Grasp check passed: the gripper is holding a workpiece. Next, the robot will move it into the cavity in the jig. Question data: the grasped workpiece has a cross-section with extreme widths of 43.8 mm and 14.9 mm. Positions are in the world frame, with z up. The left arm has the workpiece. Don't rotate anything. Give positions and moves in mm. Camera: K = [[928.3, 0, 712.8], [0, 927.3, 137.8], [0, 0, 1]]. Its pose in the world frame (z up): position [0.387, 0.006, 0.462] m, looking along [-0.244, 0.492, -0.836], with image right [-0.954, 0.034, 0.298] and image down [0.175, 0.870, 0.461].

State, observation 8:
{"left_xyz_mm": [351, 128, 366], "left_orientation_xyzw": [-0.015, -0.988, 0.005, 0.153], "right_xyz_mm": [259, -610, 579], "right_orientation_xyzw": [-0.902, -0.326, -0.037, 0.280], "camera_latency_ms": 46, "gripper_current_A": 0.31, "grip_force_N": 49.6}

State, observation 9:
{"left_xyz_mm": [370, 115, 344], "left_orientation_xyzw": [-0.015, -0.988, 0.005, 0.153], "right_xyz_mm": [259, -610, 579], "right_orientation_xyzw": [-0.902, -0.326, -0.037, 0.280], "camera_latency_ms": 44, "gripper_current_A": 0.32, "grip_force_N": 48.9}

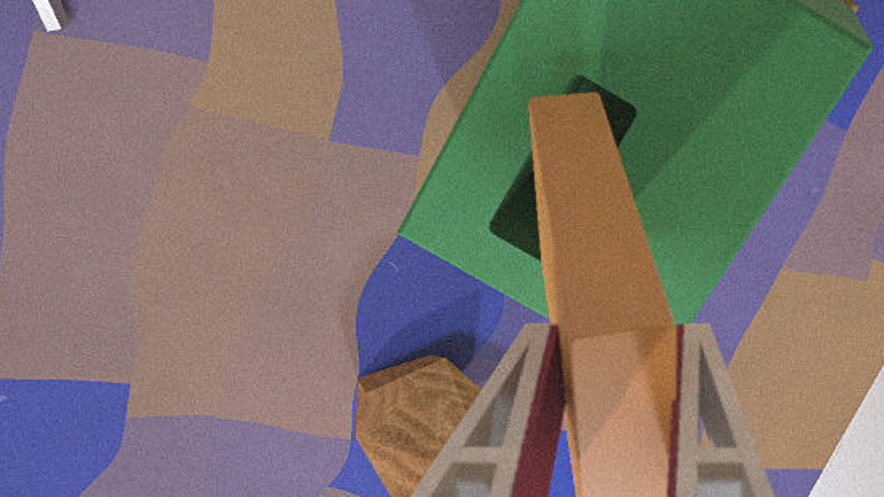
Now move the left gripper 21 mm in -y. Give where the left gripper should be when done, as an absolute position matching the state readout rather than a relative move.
[370, 94, 344]
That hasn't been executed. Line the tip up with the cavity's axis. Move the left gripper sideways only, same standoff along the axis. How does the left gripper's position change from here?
[5, 2, -1]
